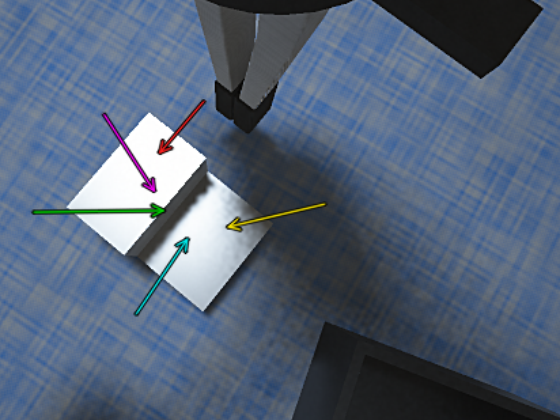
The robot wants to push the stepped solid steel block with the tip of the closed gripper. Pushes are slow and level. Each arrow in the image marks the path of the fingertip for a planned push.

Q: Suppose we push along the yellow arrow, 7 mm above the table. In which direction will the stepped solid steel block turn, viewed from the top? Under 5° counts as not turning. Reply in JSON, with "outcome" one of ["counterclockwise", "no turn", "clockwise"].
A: {"outcome": "clockwise"}
